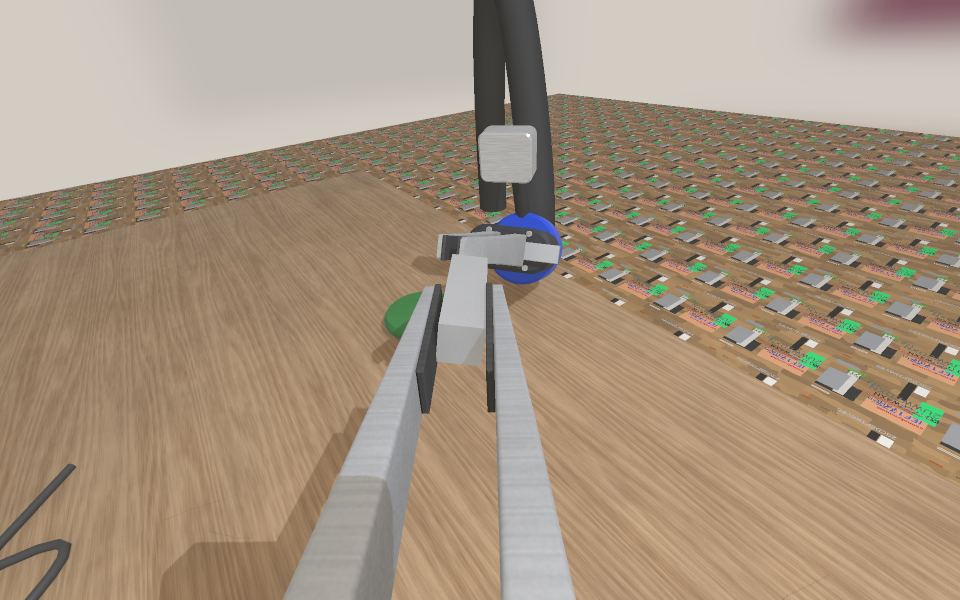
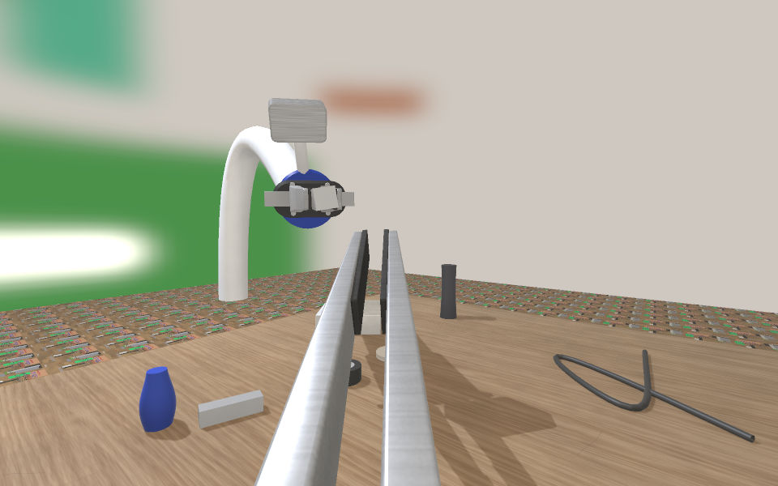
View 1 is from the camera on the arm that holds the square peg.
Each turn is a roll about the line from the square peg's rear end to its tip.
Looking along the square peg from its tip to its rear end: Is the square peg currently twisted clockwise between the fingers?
no
